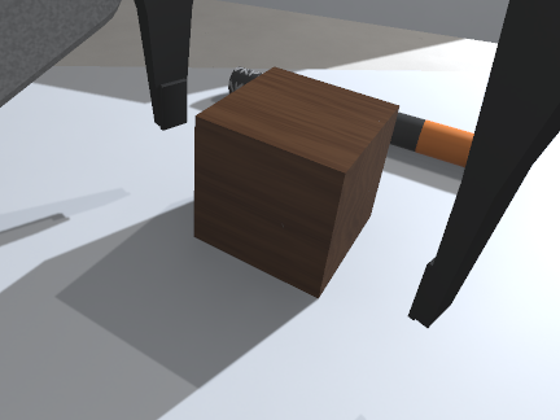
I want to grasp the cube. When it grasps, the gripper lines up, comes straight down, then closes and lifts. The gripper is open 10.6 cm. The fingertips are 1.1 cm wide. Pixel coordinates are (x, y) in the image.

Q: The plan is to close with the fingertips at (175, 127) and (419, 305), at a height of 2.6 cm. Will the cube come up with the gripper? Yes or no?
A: Yes
